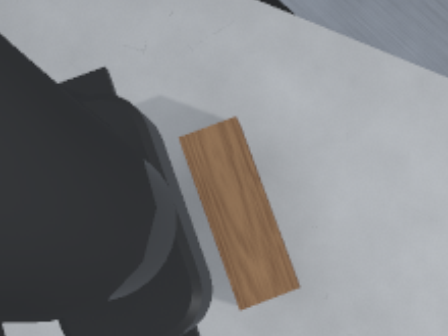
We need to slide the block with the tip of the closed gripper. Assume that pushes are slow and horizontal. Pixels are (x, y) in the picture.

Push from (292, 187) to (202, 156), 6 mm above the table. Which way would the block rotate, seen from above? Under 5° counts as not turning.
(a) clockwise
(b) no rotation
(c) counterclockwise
c
